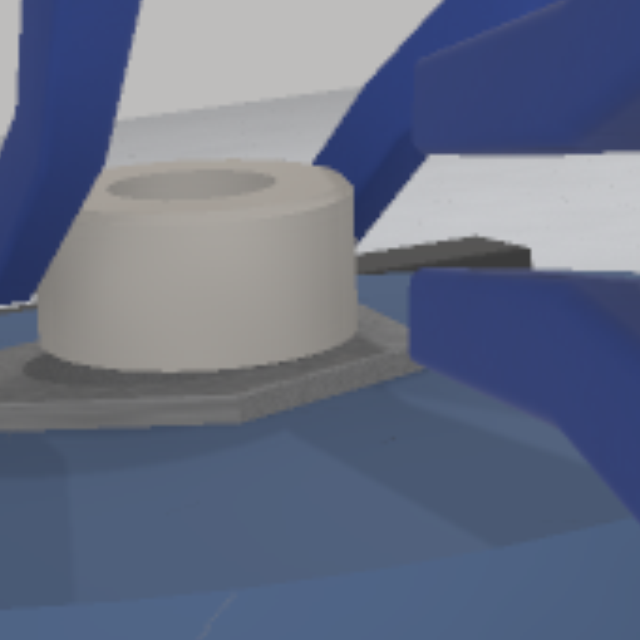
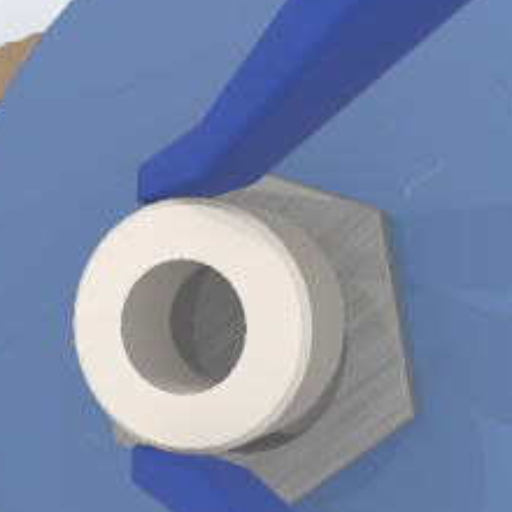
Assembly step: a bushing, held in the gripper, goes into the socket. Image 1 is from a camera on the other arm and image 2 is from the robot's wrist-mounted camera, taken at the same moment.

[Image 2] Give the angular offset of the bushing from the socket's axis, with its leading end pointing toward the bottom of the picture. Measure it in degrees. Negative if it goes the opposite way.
0.1

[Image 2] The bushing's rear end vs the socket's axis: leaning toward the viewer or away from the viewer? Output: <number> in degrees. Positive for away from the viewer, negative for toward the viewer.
-5.2

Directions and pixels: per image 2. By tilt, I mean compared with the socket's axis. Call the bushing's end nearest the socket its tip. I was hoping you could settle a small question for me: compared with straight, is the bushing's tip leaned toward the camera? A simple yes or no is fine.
No
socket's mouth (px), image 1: (182, 350)
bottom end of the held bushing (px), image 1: (198, 330)
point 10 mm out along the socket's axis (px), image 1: (173, 268)
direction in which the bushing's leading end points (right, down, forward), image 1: [0.05, 0.98, 0.19]
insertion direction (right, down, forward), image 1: [0.11, 0.99, 0.12]
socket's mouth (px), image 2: (232, 337)
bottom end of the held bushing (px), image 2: (226, 322)
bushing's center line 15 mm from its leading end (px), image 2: (188, 326)
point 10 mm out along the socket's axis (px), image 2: (203, 341)
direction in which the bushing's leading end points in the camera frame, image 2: [0.54, -0.05, 0.84]
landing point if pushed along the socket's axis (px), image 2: (231, 321)
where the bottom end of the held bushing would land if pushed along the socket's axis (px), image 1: (200, 346)
